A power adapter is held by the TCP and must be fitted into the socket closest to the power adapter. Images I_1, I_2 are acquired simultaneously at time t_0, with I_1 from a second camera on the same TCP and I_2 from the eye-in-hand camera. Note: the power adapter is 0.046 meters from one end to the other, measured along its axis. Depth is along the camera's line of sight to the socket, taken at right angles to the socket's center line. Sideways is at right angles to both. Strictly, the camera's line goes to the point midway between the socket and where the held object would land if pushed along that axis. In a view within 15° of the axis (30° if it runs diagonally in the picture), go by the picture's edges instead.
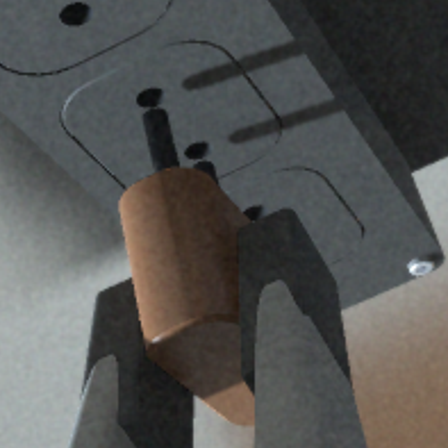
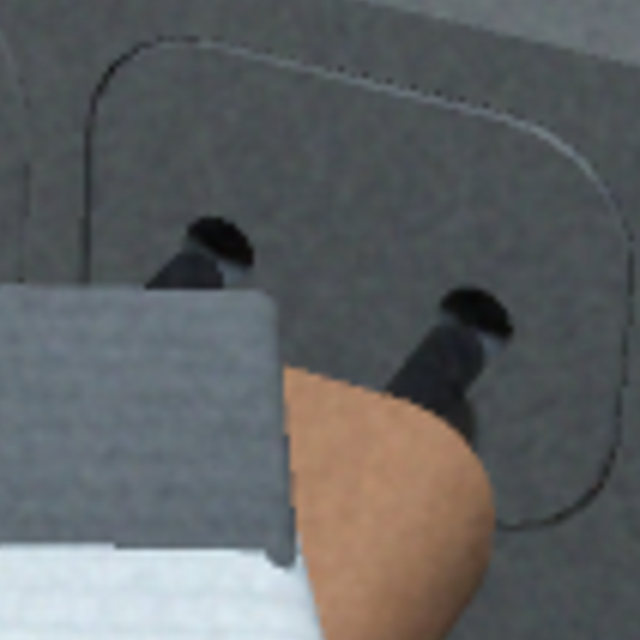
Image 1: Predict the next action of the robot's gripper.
It's lined up and straight, so guide it straight in.
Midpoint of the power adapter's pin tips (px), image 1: (179, 140)
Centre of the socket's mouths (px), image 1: (175, 125)
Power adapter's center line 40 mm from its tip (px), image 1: (228, 344)
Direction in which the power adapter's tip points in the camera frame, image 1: [-0.21, -0.70, 0.69]
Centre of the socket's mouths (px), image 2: (344, 285)
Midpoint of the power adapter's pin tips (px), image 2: (326, 311)
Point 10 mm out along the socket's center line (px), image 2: (285, 354)
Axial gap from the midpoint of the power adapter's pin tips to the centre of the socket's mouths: 3.7 mm
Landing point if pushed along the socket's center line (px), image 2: (347, 286)
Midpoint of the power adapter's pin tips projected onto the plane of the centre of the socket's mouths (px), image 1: (175, 124)
